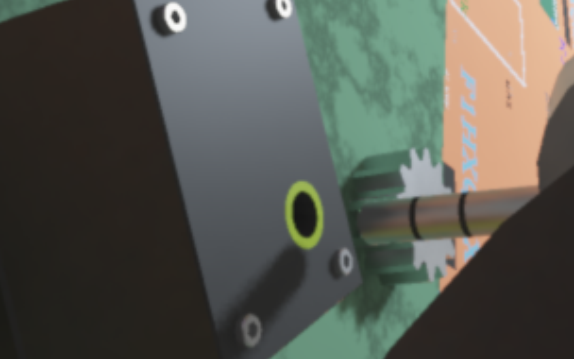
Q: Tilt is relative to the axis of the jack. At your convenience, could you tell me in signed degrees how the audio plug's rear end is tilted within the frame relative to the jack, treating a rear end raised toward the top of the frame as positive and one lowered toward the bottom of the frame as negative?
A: -2°

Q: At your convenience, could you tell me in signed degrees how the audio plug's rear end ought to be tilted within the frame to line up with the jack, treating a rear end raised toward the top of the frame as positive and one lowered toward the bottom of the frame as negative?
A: +2°

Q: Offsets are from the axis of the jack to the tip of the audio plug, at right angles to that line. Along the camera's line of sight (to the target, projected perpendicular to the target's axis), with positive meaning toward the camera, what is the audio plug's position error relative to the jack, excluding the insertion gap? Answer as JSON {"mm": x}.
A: {"mm": -5.8}

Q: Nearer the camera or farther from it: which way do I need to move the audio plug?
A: Nearer the camera.

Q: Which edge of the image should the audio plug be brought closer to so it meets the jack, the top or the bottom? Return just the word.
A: top

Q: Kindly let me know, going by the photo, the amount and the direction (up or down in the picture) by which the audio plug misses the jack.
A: Down, 2.4 mm
